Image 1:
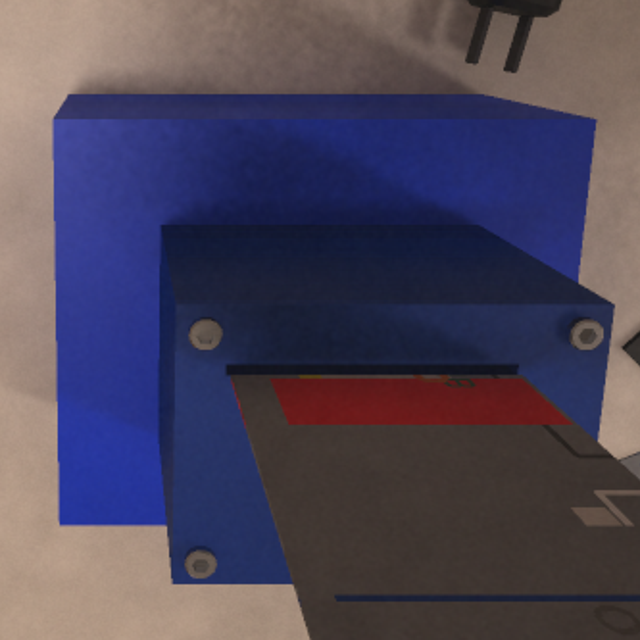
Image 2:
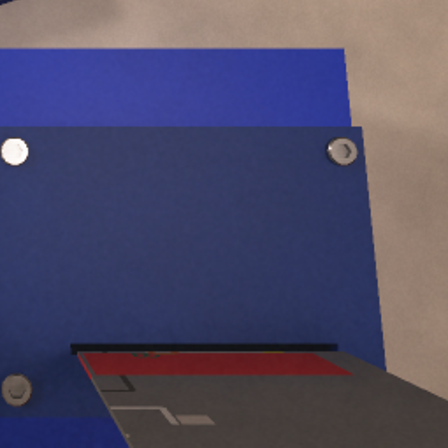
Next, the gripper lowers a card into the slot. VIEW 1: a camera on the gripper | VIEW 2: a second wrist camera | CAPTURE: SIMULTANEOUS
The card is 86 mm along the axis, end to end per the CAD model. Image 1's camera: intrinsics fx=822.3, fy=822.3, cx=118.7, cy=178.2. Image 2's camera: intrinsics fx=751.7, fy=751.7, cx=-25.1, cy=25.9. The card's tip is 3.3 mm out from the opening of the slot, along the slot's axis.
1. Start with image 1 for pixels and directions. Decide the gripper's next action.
It's lined up and straight, so push it straight in.
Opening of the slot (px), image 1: (371, 369)
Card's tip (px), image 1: (376, 376)
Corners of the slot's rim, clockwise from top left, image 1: (226, 364), (518, 364), (517, 375), (225, 375)
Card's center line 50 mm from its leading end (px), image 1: (498, 548)
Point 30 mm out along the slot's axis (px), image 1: (430, 452)
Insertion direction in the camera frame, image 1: [0.00, -0.20, 0.98]
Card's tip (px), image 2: (210, 353)
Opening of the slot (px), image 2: (204, 349)
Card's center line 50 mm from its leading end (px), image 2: (321, 437)
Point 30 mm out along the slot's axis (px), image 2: (257, 389)
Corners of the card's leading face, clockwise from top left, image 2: (83, 350), (336, 350), (336, 355), (84, 355)
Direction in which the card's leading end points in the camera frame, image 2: [0.00, 0.20, 0.98]
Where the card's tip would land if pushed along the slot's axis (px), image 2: (205, 349)
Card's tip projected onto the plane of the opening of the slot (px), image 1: (370, 369)
